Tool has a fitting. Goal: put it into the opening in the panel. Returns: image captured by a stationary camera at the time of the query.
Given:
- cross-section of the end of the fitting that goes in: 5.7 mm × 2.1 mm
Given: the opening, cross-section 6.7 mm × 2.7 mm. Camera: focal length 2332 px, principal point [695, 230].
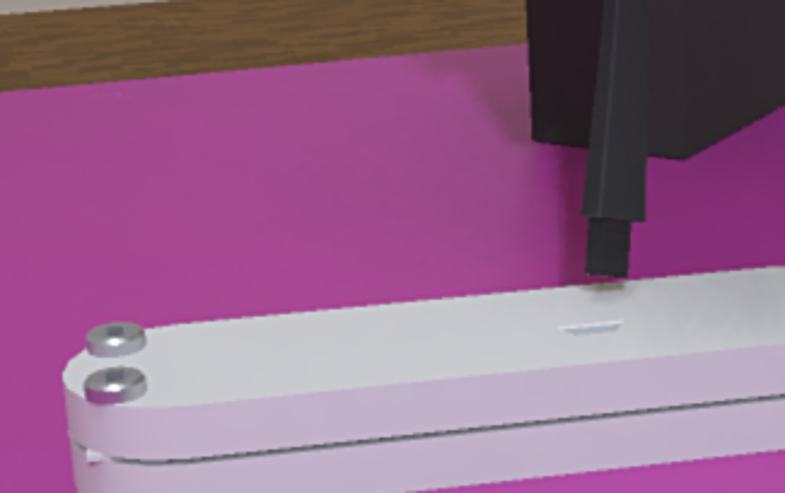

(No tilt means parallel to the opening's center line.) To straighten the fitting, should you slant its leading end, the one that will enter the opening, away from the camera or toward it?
away
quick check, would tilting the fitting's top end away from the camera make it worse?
yes
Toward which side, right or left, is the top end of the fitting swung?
right
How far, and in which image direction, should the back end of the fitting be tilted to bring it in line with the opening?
6° to the left
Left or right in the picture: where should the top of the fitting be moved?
Left
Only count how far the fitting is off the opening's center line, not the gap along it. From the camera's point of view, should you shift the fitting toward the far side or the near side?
The near side
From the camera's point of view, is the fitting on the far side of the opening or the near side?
The far side
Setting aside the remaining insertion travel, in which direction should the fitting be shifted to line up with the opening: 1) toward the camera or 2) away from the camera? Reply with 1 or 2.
1
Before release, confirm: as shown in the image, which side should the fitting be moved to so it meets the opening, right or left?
Left
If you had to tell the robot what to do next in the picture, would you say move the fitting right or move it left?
I'd say move it left.
